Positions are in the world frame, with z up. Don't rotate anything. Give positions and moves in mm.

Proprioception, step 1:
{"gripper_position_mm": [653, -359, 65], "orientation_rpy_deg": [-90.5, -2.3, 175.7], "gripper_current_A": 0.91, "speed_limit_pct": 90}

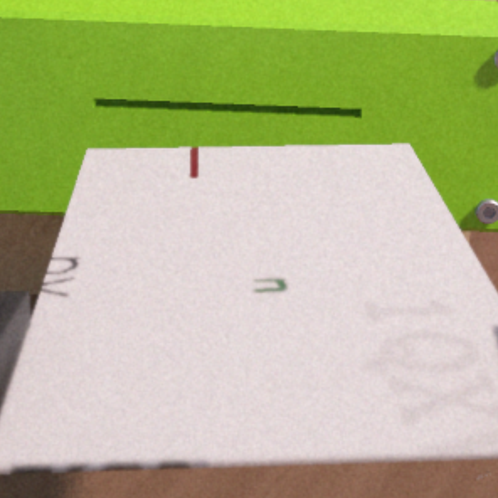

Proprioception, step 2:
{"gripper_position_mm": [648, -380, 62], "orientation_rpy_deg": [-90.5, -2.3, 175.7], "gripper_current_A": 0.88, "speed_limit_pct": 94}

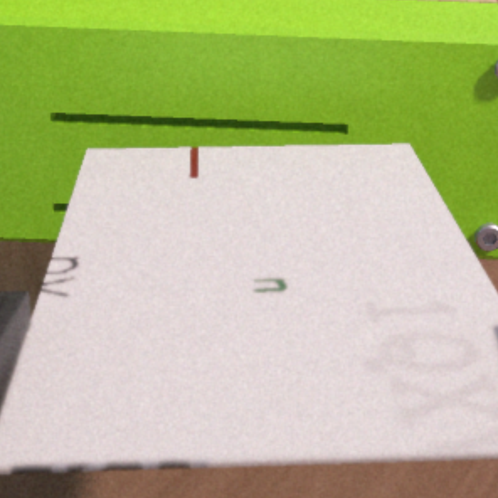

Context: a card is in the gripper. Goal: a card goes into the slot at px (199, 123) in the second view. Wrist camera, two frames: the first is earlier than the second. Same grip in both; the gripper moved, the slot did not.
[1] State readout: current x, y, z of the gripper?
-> [648, -380, 62]
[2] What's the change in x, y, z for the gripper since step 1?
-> [-5, -21, -3]
